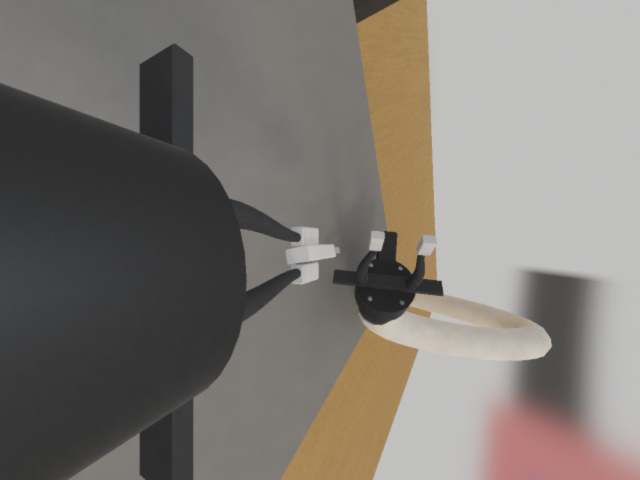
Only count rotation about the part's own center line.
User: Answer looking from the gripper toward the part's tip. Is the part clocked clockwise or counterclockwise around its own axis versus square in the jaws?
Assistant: Counterclockwise
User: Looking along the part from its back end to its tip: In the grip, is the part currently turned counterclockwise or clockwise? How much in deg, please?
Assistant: 11 deg counterclockwise
